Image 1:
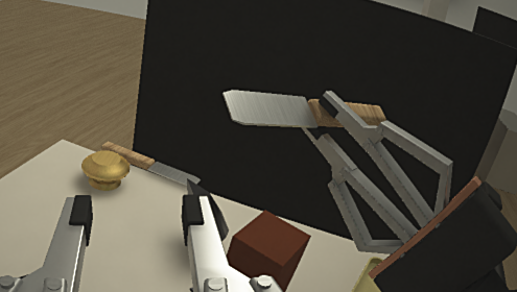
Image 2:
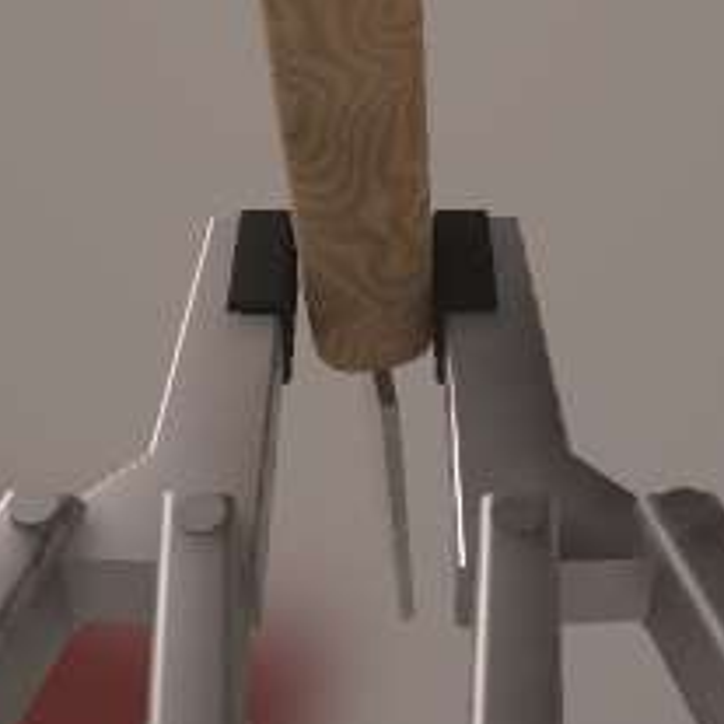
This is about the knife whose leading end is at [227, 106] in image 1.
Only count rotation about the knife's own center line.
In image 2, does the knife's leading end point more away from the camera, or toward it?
Away
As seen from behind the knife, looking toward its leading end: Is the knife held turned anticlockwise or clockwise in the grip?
Anticlockwise
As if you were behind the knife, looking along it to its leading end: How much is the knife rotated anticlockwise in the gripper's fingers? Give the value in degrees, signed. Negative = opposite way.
11
